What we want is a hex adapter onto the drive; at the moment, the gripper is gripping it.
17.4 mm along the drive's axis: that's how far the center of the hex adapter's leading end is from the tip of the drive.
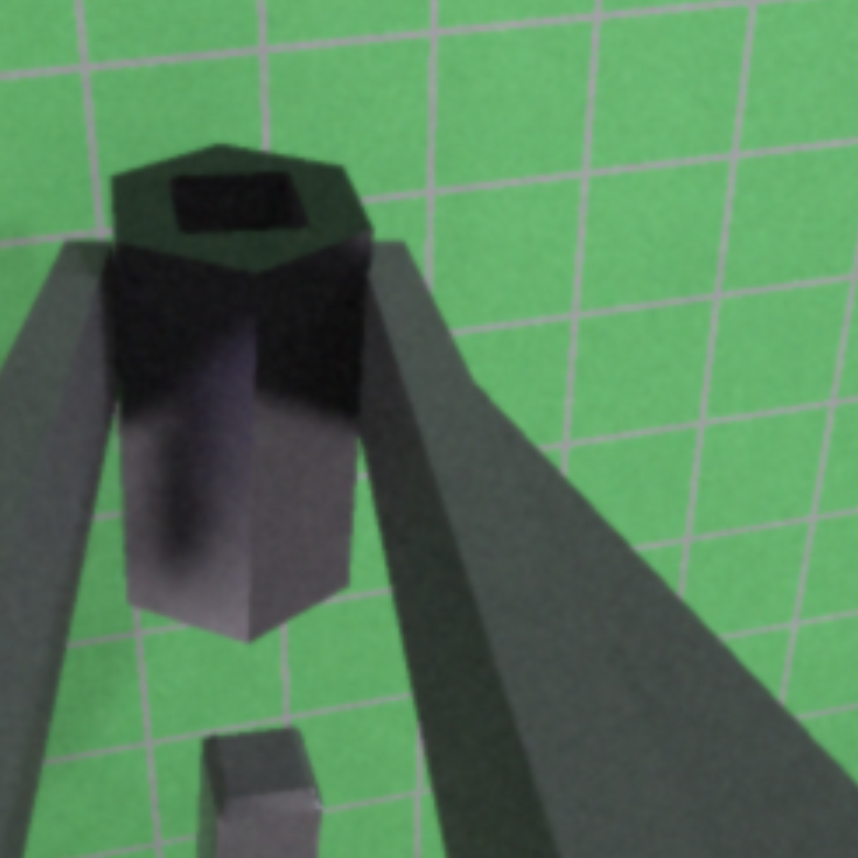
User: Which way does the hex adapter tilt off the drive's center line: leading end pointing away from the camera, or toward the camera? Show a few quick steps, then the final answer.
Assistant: Leading end at [231, 553]
30 mm back along its center line: [235, 259]
If it were straight, that would be at [247, 249]
The difference has a component of 10.4 px toward the camera
At about 5.44 px/mm, that's 10.4 / 5.44 = 1.9 mm
Its back end leans asin(1.9 / 30) = 4° that way, so its leading end points away from the camera
Final answer: away
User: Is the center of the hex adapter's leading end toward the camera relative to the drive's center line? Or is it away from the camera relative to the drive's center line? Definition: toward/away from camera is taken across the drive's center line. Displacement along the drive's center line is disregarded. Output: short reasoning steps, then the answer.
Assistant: Leading end at [231, 553], drive at [261, 761]
Gap along the axis ≈ 17.4 mm
Pushed straight on, it lands at [223, 703]
Its miss has a component of 55.1 px away from the camera
Scale that way ≈ 8.42 px/mm
Offset = 55.1 / 8.42 = 6.5 mm
Final answer: away
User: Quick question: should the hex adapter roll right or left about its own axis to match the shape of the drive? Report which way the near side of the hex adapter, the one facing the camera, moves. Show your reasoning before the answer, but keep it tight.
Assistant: Across its leading end, its midline runs from [123, 562] to [336, 545]
Matched to the drive, that would run from [124, 566] to [335, 540]
So it's rolled about 4° left
Final answer: right
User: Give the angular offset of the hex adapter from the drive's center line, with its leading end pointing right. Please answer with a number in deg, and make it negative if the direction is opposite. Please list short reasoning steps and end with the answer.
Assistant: Leading end at [231, 553]
30 mm back along its center line: [235, 259]
If it were straight, that would be at [247, 249]
The difference has a component of 10.5 px left
At about 12.6 px/mm, that's 10.5 / 12.6 = 0.8 mm
Its back end leans asin(0.8 / 30) = 2° that way, so its leading end points right
Final answer: 2
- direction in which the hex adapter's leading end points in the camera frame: [-0.01, 0.90, 0.44]
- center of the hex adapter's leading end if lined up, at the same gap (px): [272, 606]
